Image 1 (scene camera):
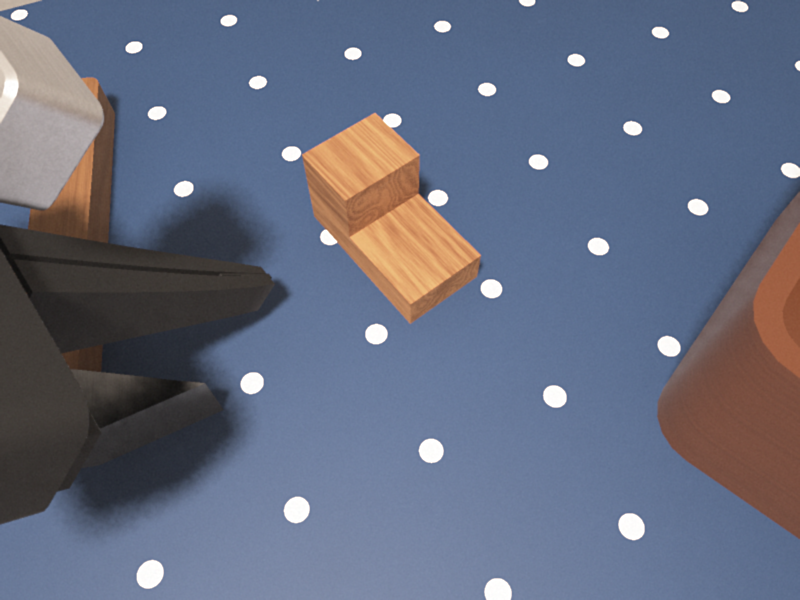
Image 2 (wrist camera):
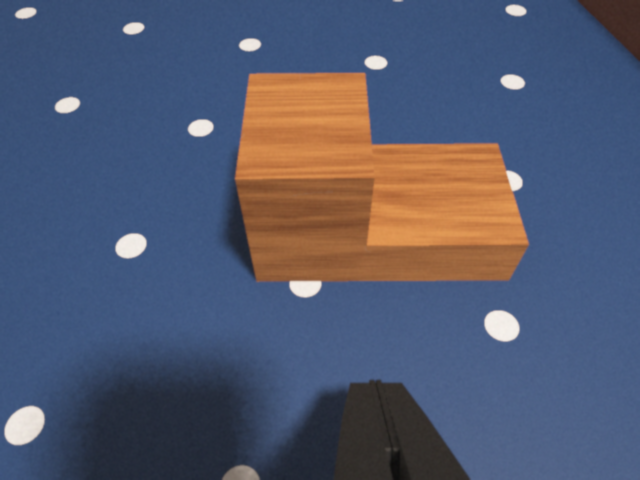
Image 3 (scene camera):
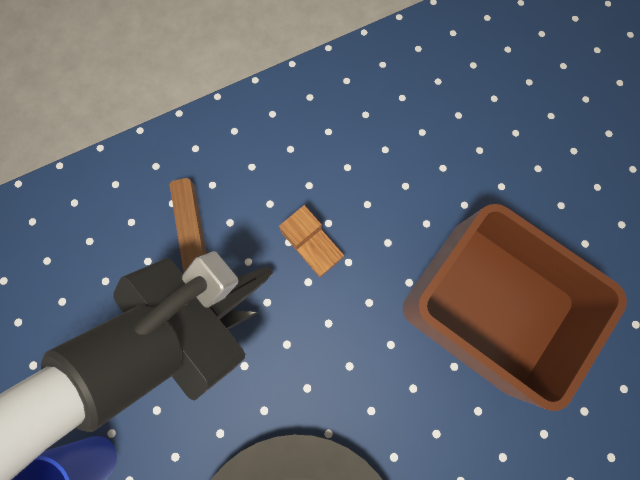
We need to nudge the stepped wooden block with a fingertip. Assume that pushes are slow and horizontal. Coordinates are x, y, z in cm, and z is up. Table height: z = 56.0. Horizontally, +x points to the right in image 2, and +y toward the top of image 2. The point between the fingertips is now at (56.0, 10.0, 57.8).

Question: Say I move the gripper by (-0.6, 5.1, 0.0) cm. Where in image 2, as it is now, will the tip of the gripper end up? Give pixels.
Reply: (337, 213)

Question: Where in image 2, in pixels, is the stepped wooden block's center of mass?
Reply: (354, 192)

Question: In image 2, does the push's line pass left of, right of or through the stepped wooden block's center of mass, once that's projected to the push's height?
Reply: Left of it

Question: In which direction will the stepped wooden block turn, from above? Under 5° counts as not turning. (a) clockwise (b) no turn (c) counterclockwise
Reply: a
